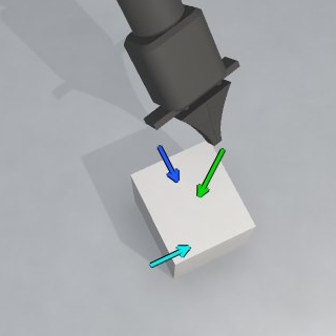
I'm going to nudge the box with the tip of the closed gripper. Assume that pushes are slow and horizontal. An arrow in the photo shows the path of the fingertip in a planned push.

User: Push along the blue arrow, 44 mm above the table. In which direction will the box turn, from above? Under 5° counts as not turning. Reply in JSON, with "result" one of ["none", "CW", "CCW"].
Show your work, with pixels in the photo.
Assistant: The push goes from [159, 147] to [176, 180].
In the photo, it goes mostly down.
The center of mass is at [190, 212].
The push's line passes through the center of mass.
Pushing down, through the center of mass, slides it with almost no turn.
Answer: {"result": "none"}
